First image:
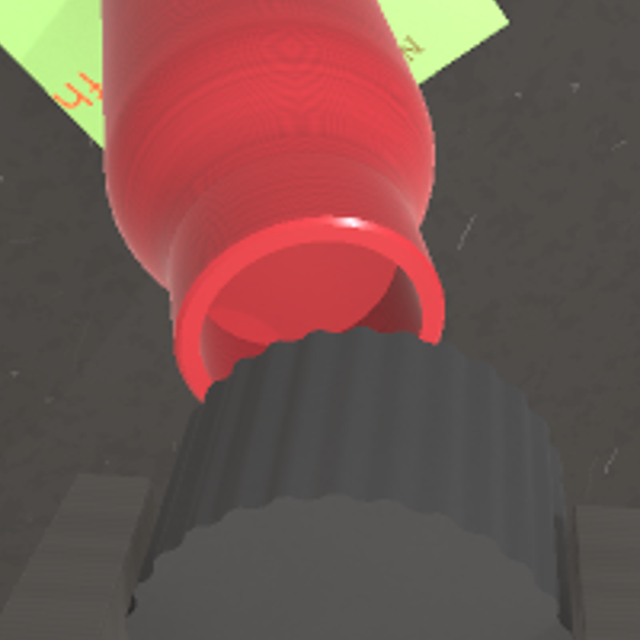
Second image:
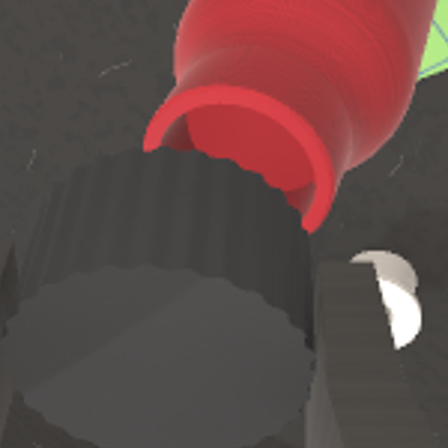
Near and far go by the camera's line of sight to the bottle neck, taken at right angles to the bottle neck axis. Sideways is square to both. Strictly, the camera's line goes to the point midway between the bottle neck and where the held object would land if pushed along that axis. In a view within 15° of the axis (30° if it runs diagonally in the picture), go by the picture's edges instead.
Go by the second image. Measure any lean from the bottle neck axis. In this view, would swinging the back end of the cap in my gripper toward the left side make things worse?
No
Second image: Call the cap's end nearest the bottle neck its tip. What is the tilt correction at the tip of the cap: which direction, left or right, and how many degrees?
Right, 16°
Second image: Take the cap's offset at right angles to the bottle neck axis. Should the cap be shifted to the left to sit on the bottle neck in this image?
No
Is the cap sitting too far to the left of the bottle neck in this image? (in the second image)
Yes
